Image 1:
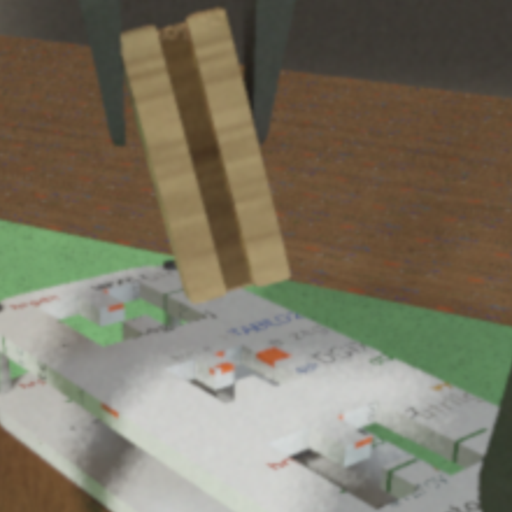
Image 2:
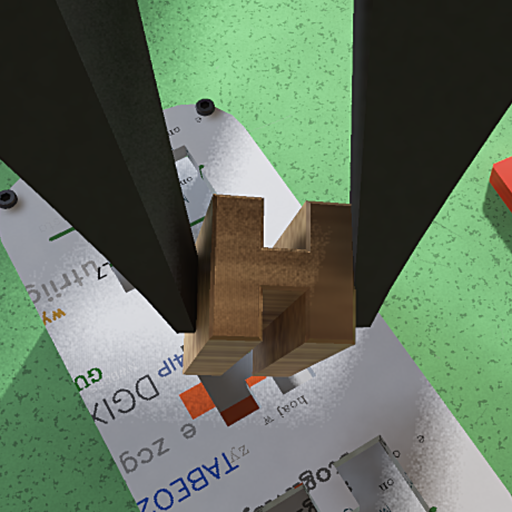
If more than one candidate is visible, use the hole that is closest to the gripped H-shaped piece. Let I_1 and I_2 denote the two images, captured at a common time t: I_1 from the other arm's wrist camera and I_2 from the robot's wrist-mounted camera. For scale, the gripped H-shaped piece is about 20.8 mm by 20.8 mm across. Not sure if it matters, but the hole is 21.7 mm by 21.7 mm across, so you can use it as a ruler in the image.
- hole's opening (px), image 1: (234, 372)
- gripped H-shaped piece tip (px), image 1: (236, 288)
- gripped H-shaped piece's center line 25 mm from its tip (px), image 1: (204, 167)
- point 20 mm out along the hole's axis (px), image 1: (234, 285)
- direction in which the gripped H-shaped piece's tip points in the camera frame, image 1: [0.25, 0.92, 0.30]
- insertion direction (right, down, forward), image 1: [-0.03, 0.84, 0.54]
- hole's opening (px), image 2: (247, 360)
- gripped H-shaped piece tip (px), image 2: (237, 323)
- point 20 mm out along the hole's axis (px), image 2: (238, 320)
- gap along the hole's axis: 19.2 mm
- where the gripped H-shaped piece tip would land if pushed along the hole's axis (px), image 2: (246, 362)
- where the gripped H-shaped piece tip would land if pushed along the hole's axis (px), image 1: (235, 372)
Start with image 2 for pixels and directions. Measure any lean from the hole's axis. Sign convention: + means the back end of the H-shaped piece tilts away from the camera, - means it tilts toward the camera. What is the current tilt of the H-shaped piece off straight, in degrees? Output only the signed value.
-20
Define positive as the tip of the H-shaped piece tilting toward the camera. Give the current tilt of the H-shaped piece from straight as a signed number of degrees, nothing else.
-20
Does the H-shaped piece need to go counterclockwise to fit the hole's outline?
Yes
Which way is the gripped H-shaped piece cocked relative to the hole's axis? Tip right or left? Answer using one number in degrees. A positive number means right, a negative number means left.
-9
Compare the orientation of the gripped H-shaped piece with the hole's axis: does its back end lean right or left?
right
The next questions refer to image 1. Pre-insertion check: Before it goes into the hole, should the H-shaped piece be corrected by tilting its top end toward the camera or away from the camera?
Its top end should be tilted 15° toward the camera.
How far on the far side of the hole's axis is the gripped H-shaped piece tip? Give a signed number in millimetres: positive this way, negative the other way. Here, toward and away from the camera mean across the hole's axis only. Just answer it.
0.3
